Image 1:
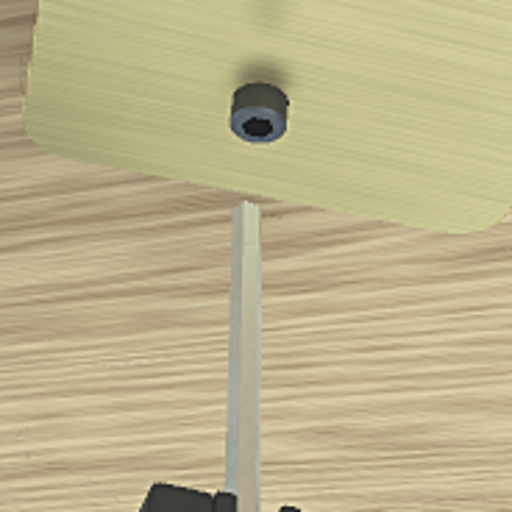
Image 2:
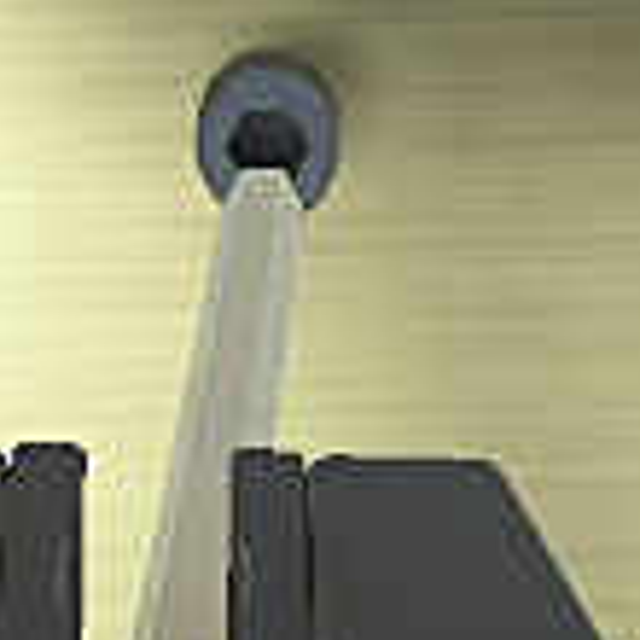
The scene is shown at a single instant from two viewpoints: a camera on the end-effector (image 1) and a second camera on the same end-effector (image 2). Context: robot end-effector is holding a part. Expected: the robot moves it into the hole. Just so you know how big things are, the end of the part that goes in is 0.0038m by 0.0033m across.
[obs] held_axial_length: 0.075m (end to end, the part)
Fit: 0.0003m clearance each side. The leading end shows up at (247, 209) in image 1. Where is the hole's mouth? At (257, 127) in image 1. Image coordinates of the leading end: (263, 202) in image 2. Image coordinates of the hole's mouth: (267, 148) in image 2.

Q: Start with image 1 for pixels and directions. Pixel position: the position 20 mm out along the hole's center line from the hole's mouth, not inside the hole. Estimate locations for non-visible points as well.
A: (244, 257)
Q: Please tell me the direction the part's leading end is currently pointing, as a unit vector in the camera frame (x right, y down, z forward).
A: [-0.05, -0.66, 0.75]
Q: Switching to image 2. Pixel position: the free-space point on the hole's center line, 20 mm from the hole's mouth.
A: (259, 286)
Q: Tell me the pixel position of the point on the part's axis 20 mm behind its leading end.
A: (228, 415)
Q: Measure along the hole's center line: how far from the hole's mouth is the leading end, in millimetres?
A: 12 mm
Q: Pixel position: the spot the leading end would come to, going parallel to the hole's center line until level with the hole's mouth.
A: (268, 126)
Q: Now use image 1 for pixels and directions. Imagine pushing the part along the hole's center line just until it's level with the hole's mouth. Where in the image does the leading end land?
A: (255, 132)
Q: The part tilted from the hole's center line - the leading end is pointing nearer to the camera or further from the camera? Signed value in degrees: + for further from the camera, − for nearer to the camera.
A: 4
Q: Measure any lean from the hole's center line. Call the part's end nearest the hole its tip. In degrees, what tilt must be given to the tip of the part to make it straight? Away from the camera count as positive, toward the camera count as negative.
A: -4°
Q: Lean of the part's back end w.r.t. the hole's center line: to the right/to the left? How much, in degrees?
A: Right, 4 degrees
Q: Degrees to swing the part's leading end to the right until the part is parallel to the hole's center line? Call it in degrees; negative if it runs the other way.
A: 4
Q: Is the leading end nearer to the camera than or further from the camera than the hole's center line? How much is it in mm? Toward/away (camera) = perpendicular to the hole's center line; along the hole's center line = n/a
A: Further, 1 mm
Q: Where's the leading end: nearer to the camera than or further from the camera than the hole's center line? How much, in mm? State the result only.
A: Further, 1 mm
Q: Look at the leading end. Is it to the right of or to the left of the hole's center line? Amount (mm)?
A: 0 mm
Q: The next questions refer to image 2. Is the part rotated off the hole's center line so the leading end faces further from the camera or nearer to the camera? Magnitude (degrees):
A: Nearer, 5 degrees
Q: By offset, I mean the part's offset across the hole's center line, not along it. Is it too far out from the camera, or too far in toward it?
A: Too far in toward the camera, 1 mm.
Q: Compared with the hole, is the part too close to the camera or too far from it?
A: Too close
